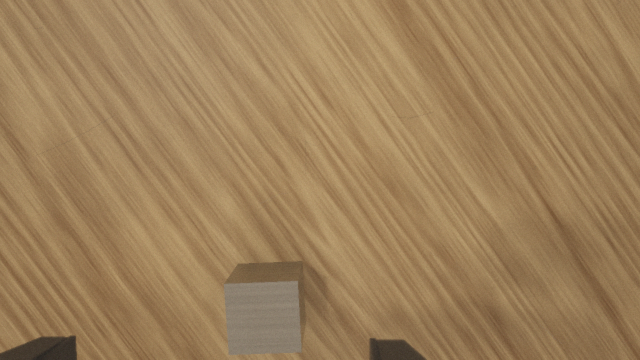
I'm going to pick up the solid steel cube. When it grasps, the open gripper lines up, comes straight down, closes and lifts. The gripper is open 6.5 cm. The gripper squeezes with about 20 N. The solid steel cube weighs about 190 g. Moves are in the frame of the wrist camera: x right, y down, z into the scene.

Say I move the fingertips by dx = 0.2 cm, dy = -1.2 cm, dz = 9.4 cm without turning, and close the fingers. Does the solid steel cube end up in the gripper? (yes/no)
no

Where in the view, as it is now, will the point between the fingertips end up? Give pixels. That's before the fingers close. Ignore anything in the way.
[271, 247]
